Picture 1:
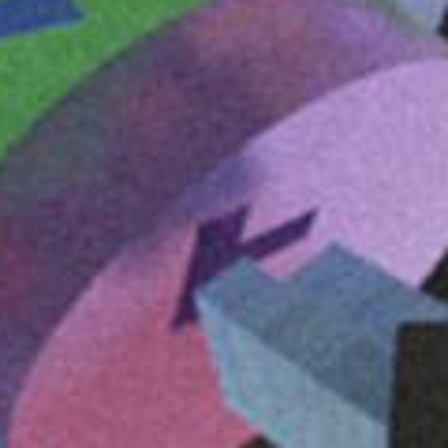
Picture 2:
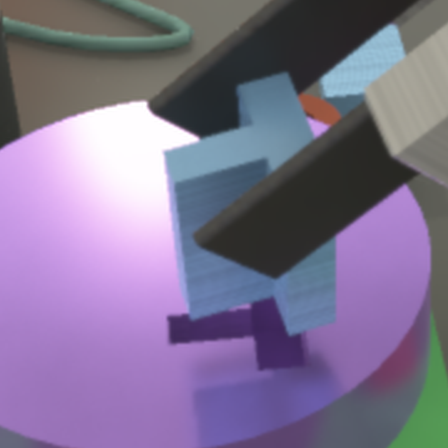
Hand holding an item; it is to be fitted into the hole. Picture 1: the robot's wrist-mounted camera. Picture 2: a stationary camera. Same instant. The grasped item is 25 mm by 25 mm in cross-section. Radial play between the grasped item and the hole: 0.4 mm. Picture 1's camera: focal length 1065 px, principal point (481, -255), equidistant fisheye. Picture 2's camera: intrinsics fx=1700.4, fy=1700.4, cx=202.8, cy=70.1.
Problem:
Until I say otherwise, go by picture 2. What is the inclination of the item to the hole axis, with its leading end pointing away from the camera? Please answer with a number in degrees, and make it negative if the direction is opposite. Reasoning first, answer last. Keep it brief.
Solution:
If it were straight, the item would be seen about 48° from end-on
It's seen about 32° from end-on
Its rear end leans 48 - 32 = 16° toward the camera, so its leading end points away from the camera
So: 16

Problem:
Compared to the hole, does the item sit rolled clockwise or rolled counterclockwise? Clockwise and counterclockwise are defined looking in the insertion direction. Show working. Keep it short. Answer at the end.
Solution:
Across its leading end, its midline runs from (185, 304) to (313, 267)
Matched to the hole, that would run from (182, 292) to (316, 279)
So it's rolled about 13° counterclockwise
So: Counterclockwise

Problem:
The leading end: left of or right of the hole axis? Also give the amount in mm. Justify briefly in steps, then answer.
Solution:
Leading end at (249, 285), hole at (235, 323)
Gap along the axis ≈ 9.3 mm
Pushed straight in, it lands at (252, 322)
Its miss has a component of 16.8 px right
Scale that way ≈ 5.28 px/mm
Offset = 16.8 / 5.28 = 3.2 mm
So: Right, 3.2 mm

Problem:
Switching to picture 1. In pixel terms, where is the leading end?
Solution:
(276, 303)

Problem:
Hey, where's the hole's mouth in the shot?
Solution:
(251, 252)

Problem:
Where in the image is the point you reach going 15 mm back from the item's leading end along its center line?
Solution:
(355, 356)

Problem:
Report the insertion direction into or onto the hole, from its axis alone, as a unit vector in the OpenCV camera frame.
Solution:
[-0.73, -0.45, 0.52]

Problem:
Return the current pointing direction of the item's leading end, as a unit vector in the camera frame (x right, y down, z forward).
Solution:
[-0.79, -0.19, 0.58]

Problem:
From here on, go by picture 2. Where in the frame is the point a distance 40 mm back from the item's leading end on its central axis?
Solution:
(240, 158)

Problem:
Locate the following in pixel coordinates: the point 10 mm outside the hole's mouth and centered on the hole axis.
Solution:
(232, 284)

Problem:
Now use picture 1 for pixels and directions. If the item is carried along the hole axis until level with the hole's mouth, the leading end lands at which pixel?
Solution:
(234, 259)

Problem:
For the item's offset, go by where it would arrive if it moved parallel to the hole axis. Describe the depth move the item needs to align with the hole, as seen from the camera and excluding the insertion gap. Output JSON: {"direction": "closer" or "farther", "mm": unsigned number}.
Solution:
{"direction": "farther", "mm": 1.9}
